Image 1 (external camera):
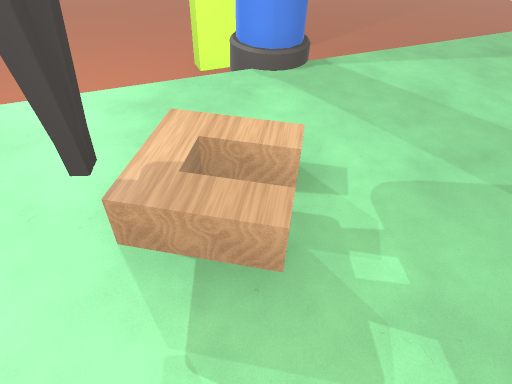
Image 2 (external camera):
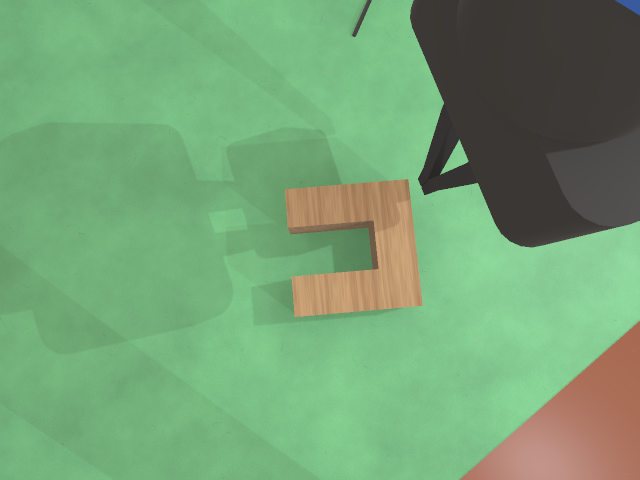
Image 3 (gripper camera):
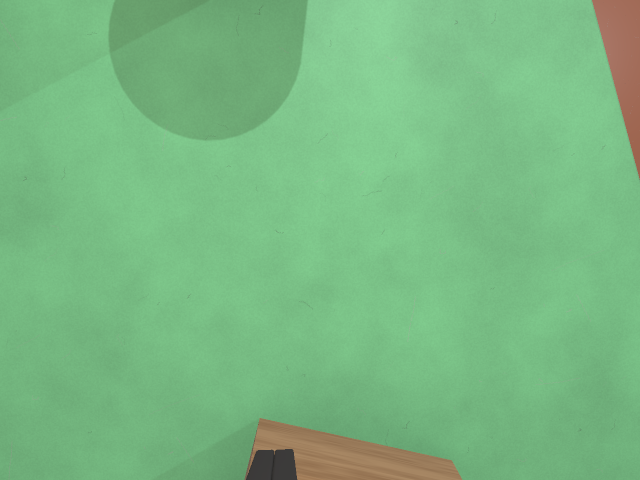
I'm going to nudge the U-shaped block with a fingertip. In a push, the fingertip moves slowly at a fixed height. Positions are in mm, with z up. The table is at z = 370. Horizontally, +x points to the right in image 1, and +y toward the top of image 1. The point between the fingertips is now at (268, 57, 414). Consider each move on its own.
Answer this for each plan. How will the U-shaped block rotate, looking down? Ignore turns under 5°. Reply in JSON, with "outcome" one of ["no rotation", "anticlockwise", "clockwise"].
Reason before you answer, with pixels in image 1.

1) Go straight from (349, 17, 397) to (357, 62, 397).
Center of mass: (211, 178)
Path: (254, 261) to (270, 192)
Looking along the push, its line passes 37 mm right of the center of mass.
Pushing on the right turns it counterclockwise.
Answer: {"outcome": "anticlockwise"}

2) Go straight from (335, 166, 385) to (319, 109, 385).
Center of mass: (211, 178)
Path: (236, 112) to (206, 156)
Looking along the push, its line passes 11 mm right of the center of mass.
Pushing on the right turns it counterclockwise.
Answer: {"outcome": "anticlockwise"}

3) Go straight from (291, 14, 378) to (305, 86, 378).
Center of mass: (211, 178)
Path: (125, 290) to (180, 186)
Looking along the push, its line passes 19 mm left of the center of mass.
Pushing on the left turns it clockwise.
Answer: {"outcome": "clockwise"}

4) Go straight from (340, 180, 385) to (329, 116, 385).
Center of mass: (211, 178)
Path: (243, 105) to (223, 150)
Looking along the push, its line passes 1 mm right of the center of mass.
That leaves almost no lever to turn it.
Answer: {"outcome": "no rotation"}

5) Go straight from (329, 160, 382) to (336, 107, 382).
Center of mass: (211, 178)
Path: (227, 120) to (233, 162)
Looking along the push, its line passes 15 mm left of the center of mass.
Pushing on the left turns it clockwise.
Answer: {"outcome": "clockwise"}

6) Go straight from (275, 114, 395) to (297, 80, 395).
Center of mass: (211, 178)
Path: (137, 136) to (161, 170)
Looking along the push, its line passes 25 mm right of the center of mass.
Pushing on the right turns it counterclockwise.
Answer: {"outcome": "anticlockwise"}
